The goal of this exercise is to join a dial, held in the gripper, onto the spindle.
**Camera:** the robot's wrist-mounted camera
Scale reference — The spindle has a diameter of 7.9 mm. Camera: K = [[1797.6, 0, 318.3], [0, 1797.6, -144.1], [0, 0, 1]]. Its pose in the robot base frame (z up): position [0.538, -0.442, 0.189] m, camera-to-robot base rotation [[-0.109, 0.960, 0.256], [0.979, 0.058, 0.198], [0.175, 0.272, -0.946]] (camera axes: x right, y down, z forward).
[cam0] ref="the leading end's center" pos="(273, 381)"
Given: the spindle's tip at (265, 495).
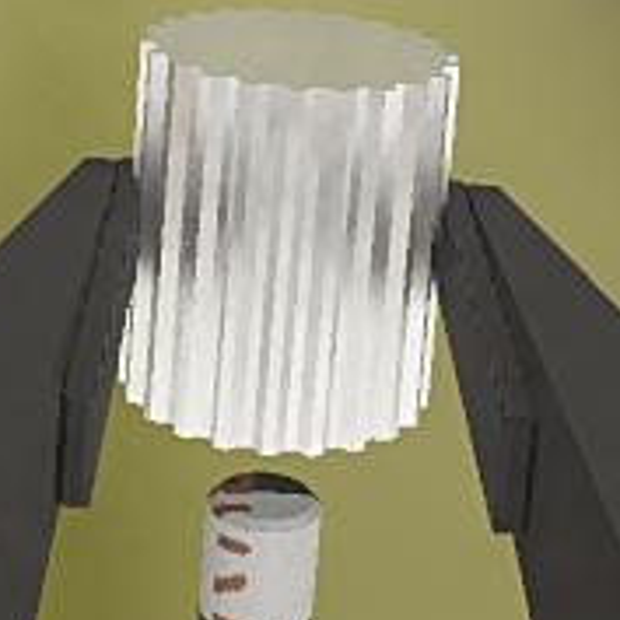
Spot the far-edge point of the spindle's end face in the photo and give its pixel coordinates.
(267, 472)
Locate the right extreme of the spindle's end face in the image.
(313, 499)
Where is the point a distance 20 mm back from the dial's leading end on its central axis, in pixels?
(296, 97)
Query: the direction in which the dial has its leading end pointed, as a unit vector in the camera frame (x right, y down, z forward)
[-0.08, 0.99, 0.15]
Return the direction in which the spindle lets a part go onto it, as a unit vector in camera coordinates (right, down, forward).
[-0.09, 0.99, 0.14]
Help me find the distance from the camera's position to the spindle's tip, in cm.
13.1 cm
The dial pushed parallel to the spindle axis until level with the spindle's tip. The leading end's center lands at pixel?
(263, 495)
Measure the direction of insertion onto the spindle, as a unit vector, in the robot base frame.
[0.99, 0.00, 0.12]
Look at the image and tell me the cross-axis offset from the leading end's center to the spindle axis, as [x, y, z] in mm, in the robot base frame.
[0.0, 0.1, 0.0]
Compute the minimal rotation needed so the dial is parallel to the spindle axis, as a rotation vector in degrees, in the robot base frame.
[0, 0, 0]
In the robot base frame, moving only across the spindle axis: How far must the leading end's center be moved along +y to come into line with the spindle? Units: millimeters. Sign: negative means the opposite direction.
0
